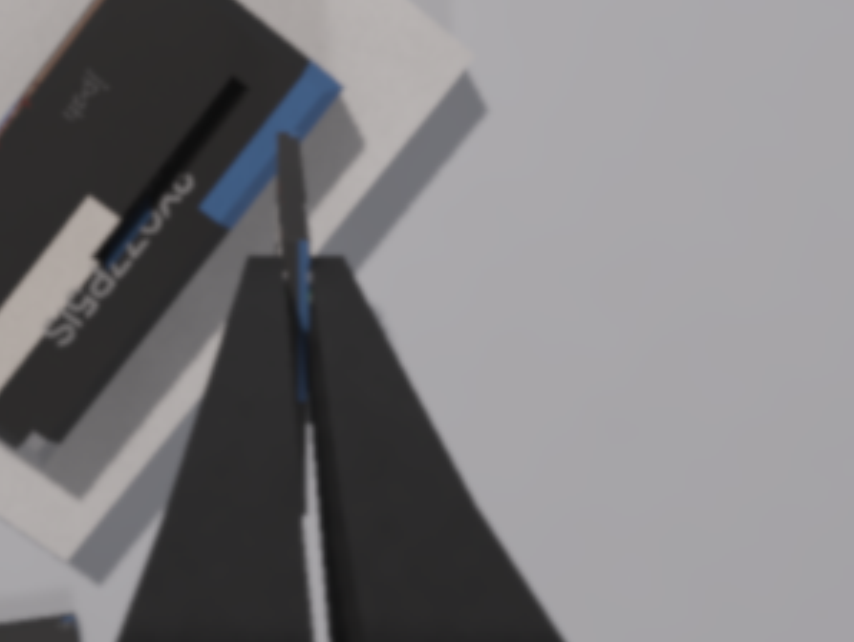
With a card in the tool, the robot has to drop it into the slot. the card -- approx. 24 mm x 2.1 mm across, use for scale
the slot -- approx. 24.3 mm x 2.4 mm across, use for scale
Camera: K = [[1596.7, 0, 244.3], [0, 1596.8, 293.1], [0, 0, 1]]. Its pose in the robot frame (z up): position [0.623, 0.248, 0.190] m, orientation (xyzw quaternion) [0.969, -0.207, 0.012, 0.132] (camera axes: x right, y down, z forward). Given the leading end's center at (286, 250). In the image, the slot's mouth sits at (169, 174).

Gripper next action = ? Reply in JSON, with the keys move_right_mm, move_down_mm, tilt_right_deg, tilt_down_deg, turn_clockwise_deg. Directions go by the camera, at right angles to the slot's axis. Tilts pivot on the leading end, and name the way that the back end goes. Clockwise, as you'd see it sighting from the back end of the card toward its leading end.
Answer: {"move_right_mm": -11.0, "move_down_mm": -5.4, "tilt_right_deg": 4, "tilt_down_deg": -6, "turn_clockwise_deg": 39}

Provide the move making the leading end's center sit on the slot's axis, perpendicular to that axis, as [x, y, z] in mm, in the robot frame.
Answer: [-7.9, 9.3, 0.0]

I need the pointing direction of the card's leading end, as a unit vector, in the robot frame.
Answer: [0.11, 0.07, -0.99]

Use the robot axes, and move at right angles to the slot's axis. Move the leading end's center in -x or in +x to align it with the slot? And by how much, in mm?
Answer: 7.9 mm -x

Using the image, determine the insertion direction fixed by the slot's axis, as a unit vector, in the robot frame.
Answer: [0.00, 0.00, -1.00]

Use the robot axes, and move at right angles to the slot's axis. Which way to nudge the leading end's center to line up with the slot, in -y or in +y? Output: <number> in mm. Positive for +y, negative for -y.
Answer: 9.3
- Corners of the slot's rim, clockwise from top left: (232, 74), (250, 89), (107, 271), (89, 257)
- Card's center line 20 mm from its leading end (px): (292, 326)
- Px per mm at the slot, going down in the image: 9.5
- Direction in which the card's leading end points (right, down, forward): [0.00, -0.35, 0.94]
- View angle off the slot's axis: 10.4°
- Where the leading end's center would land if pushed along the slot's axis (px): (273, 223)
